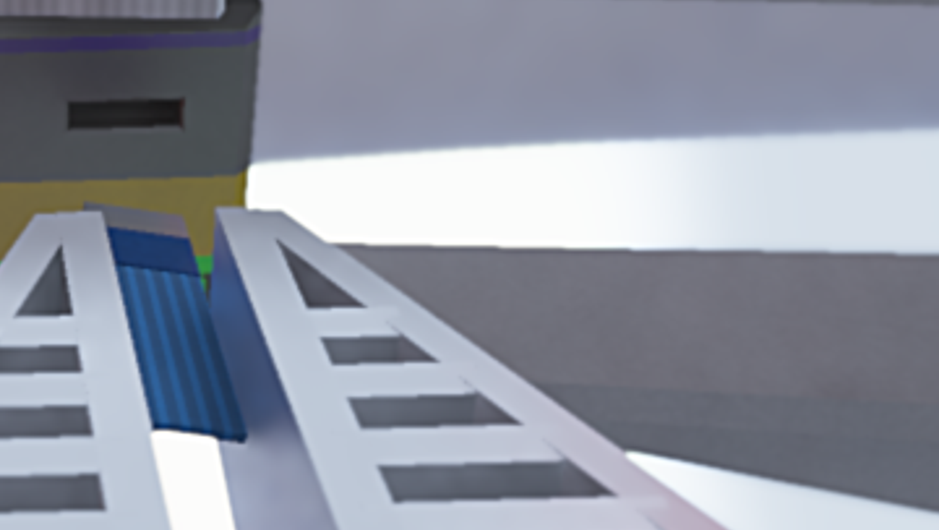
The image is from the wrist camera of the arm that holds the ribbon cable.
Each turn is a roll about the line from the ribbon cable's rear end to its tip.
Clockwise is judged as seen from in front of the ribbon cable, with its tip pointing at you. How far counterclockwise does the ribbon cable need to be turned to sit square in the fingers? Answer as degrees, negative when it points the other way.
-11
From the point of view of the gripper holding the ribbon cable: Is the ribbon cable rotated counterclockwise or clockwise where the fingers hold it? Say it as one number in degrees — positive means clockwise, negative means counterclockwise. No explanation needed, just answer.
11
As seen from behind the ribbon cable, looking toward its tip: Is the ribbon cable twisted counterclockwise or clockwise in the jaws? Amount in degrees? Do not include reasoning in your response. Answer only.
11° clockwise
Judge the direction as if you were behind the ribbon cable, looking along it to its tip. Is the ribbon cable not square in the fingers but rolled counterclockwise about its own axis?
No
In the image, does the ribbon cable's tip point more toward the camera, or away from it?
Away
